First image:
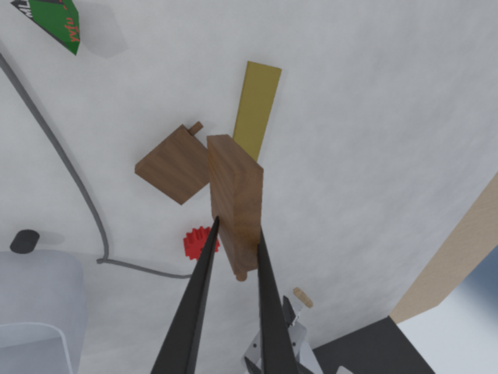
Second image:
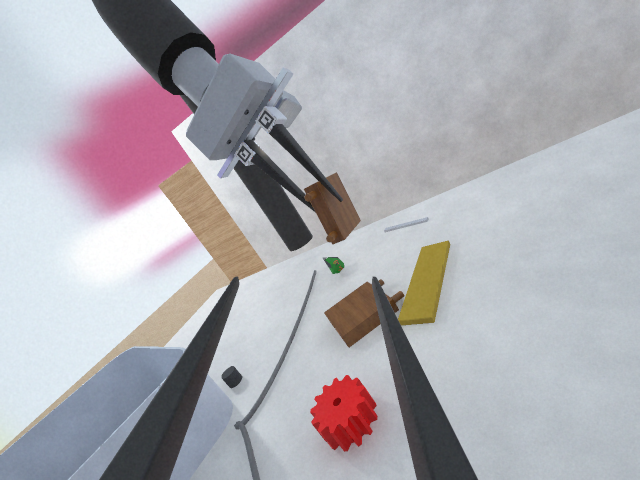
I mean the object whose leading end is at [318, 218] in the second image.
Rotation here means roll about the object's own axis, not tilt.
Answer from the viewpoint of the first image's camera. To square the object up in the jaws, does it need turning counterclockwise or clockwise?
clockwise
